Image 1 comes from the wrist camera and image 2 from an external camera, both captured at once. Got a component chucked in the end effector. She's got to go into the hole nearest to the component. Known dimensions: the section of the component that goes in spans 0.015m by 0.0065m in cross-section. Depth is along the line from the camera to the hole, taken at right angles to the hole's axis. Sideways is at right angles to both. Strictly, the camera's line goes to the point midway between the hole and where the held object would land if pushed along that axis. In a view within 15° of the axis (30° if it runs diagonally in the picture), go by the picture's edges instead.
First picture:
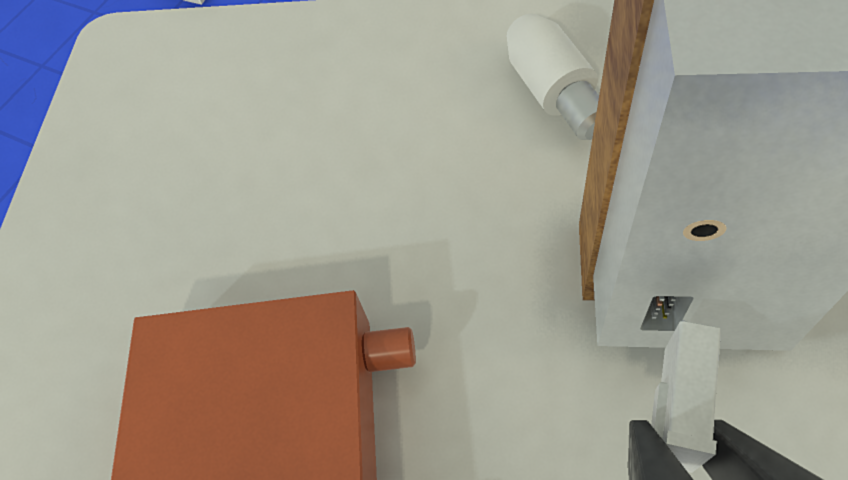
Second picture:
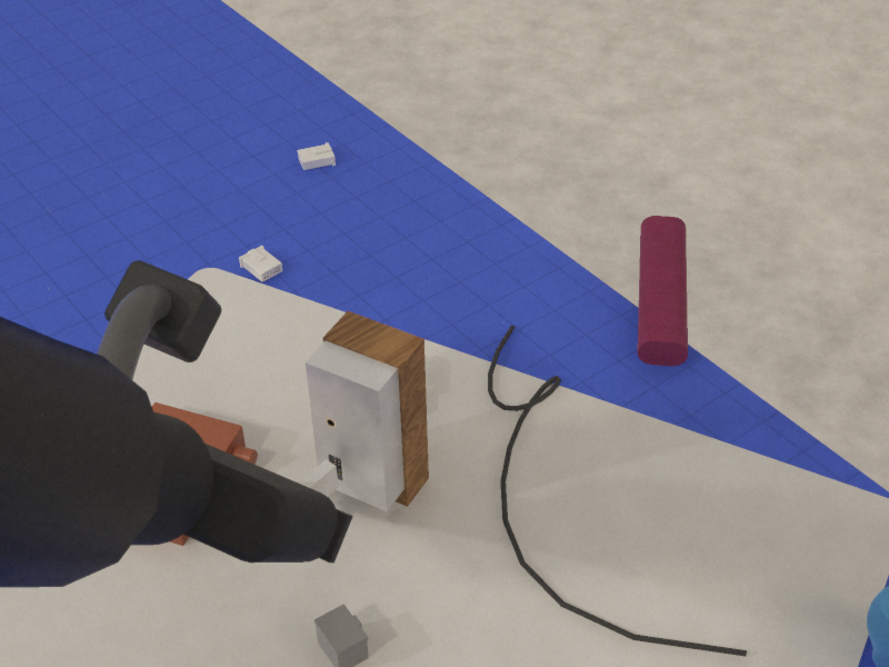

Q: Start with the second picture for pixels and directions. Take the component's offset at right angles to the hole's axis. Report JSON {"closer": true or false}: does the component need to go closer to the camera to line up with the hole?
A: {"closer": false}
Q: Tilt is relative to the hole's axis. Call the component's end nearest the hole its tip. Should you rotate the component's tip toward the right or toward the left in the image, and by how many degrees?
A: Toward the left, 8°
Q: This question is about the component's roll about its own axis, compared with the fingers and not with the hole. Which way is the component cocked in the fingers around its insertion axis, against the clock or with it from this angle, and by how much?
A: Against the clock, 6°
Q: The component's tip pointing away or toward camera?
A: toward
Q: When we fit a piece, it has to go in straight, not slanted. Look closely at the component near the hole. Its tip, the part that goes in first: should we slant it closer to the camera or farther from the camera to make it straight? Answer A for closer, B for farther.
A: B
